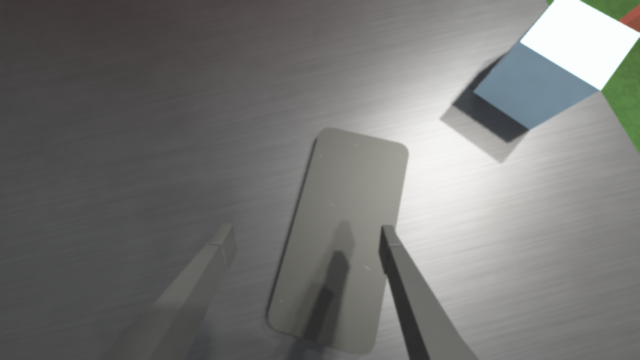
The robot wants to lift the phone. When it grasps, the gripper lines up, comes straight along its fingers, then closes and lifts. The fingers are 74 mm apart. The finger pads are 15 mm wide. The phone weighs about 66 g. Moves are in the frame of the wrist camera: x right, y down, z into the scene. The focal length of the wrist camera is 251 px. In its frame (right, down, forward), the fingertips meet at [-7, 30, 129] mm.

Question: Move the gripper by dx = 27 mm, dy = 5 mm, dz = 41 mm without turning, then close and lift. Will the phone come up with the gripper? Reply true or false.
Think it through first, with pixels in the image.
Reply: Open fingertips: [294, 231] and [404, 232]
Their height above the table: 9 mm
Way in: a finger hits the phone at [287, 247].
Answer: false

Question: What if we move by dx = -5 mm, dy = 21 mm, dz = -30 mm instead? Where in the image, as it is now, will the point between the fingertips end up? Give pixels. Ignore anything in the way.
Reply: [290, 309]

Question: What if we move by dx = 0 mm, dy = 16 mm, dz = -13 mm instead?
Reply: [305, 281]
